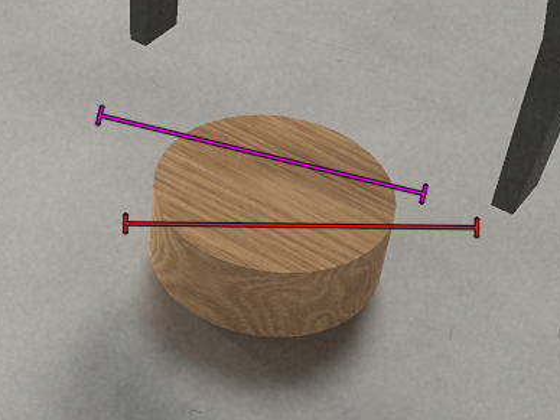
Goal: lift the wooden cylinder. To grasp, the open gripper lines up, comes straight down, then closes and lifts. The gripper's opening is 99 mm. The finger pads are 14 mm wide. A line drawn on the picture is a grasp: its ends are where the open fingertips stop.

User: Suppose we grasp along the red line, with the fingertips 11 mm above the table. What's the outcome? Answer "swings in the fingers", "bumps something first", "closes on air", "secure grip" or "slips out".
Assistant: secure grip
